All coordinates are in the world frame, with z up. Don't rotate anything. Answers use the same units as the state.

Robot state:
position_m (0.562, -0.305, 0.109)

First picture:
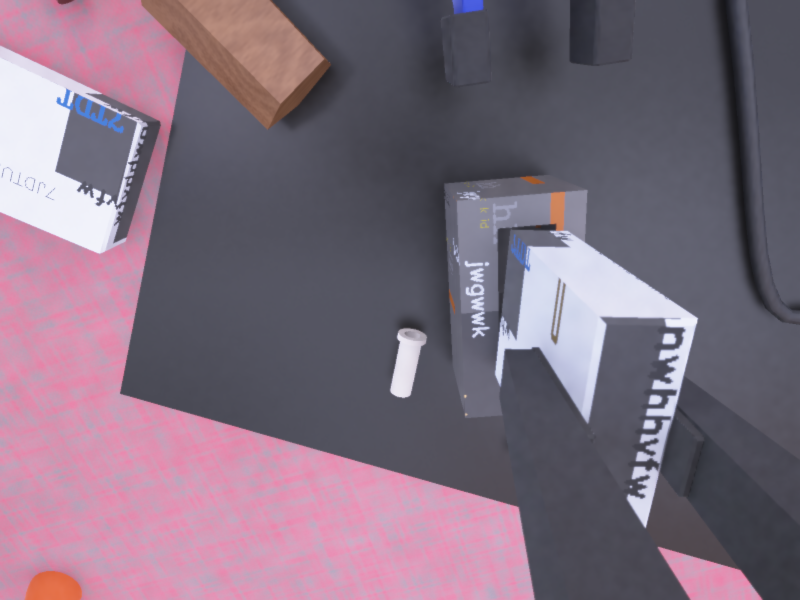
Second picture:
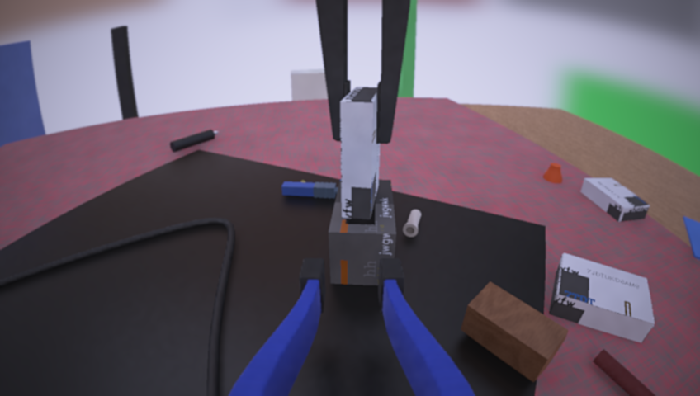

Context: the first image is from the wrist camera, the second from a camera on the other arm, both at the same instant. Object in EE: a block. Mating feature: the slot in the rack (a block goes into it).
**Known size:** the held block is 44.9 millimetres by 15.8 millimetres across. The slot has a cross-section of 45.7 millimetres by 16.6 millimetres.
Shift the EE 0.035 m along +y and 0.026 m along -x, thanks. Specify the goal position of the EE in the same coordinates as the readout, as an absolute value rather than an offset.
(0.536, -0.270, 0.109)
